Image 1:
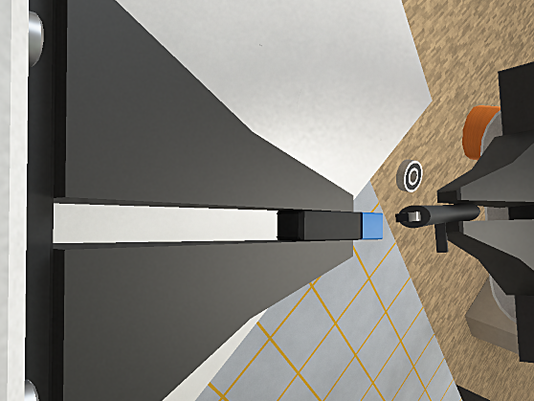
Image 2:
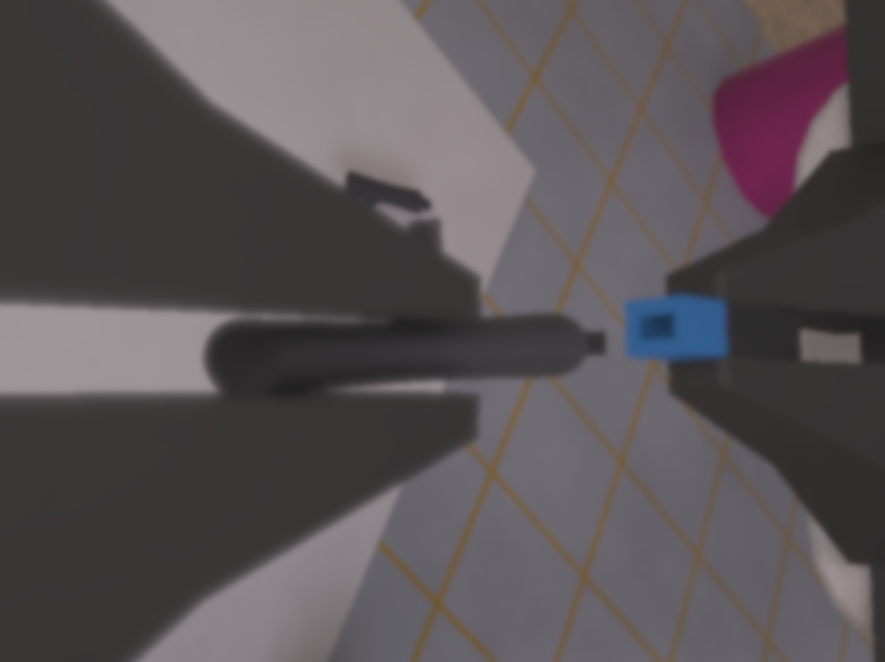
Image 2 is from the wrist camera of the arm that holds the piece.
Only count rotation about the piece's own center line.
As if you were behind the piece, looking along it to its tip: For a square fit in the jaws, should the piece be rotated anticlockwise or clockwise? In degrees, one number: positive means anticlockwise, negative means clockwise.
-1

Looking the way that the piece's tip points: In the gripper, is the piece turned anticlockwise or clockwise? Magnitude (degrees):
anticlockwise, 1°
